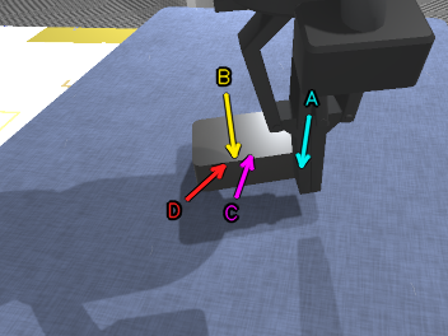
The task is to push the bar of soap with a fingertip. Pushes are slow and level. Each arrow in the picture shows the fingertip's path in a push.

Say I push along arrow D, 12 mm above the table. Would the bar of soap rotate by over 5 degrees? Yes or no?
Yes
